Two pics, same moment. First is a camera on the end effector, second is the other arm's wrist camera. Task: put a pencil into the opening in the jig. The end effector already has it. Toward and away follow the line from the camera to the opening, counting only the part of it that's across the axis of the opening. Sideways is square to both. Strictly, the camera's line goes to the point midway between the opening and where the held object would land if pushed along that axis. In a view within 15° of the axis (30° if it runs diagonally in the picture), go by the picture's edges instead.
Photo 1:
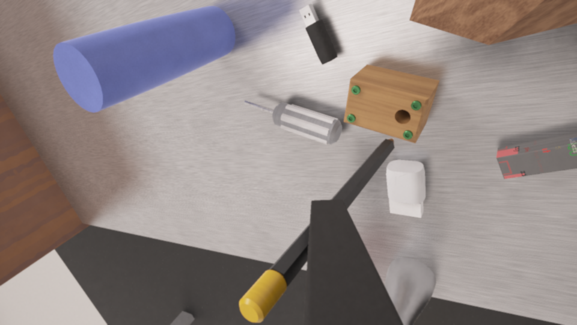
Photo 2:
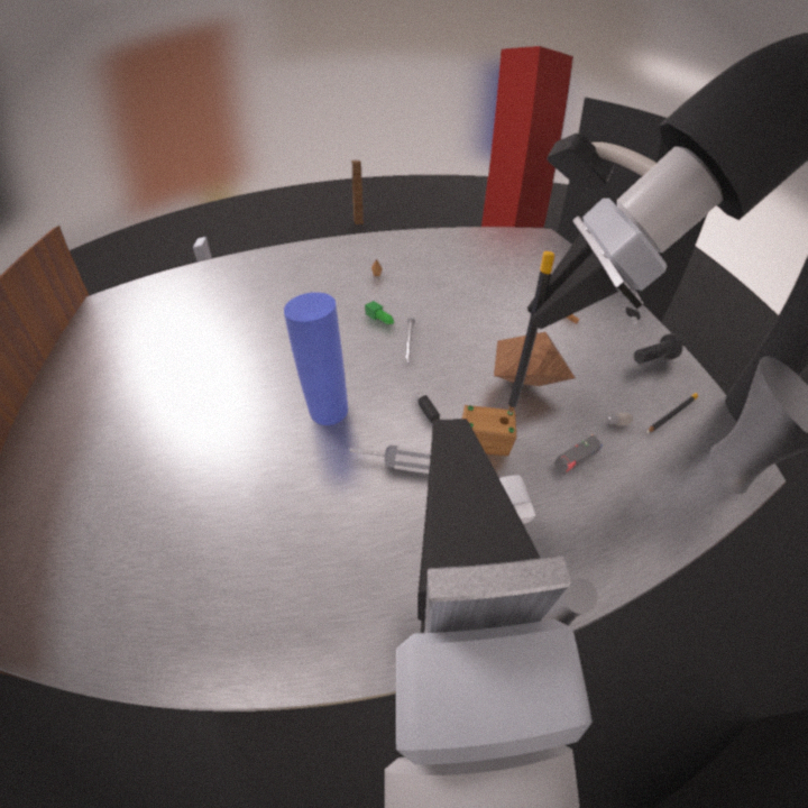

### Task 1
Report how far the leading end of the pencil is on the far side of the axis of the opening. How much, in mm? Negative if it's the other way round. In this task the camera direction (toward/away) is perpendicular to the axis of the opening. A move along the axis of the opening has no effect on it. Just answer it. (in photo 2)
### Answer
-6
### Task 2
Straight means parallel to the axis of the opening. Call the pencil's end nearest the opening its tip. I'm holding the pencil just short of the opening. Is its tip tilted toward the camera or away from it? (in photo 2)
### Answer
Toward the camera.
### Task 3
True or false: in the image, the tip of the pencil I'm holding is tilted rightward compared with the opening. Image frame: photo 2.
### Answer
True
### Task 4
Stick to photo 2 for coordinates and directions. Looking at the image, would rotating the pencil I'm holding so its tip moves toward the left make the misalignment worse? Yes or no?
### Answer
No
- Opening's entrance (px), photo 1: (402, 116)
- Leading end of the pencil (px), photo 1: (392, 138)
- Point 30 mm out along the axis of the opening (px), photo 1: (387, 138)
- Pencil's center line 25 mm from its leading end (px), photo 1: (380, 154)
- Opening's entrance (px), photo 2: (504, 420)
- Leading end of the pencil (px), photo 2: (509, 414)
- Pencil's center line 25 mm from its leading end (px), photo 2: (516, 391)
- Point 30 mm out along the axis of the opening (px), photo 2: (512, 398)
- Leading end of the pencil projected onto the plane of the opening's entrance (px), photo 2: (505, 426)
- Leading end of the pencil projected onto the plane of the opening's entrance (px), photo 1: (401, 126)
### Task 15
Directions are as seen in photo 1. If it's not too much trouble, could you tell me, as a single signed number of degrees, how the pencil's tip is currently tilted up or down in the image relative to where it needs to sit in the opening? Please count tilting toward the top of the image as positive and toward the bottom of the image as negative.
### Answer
-7°
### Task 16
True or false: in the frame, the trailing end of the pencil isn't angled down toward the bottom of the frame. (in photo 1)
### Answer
True
